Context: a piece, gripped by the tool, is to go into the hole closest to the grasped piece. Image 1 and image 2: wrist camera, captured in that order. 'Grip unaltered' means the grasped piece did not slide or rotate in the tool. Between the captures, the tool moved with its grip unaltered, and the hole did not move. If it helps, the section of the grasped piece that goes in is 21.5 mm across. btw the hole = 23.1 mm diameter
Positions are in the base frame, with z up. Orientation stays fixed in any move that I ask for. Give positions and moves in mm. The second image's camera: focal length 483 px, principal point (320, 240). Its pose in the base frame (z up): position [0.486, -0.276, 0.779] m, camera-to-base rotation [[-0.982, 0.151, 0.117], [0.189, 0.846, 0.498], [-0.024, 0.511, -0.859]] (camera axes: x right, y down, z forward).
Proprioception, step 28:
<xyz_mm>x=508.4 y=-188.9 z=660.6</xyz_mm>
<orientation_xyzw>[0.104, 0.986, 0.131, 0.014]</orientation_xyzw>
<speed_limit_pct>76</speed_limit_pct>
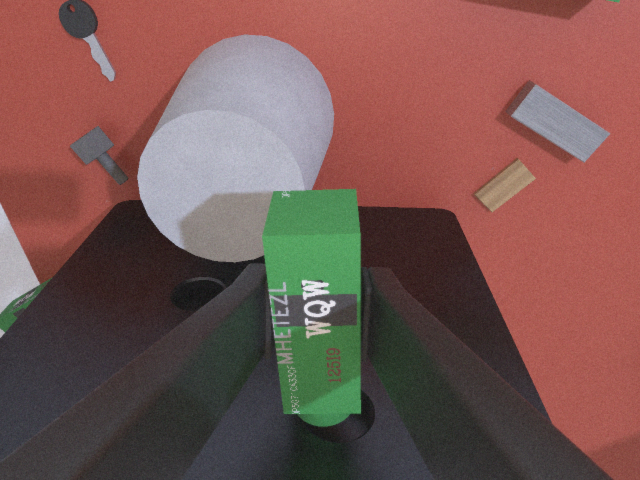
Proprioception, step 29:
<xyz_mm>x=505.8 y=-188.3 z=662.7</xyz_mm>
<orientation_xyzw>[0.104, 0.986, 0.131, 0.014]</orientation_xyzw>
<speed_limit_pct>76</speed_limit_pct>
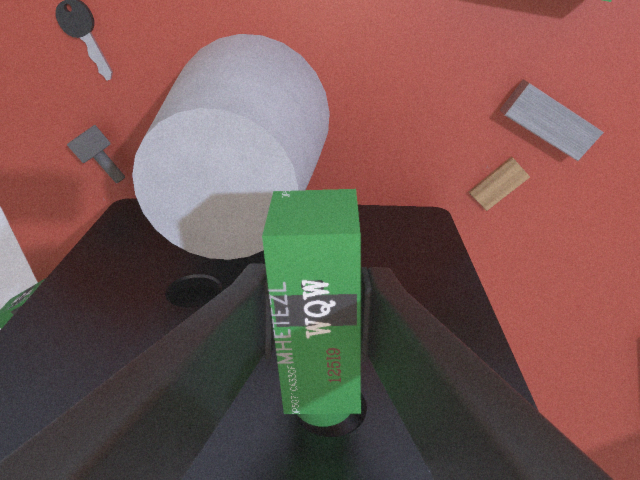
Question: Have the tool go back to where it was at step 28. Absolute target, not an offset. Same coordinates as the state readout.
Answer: x=508.4 y=-188.9 z=660.6
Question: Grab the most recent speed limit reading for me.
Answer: 76%
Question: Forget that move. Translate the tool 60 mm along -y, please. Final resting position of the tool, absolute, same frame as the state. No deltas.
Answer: x=505.8 y=-248.3 z=662.7
